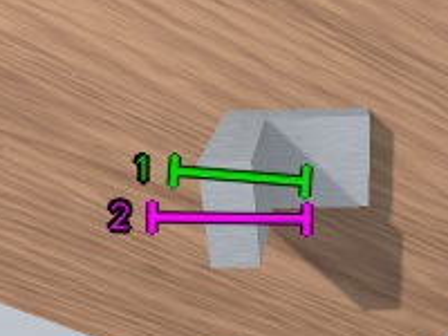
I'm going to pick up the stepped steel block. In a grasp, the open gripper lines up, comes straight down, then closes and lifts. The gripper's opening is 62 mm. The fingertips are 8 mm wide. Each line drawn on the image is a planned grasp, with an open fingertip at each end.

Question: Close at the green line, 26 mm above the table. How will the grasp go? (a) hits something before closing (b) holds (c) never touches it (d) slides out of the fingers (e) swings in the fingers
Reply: b
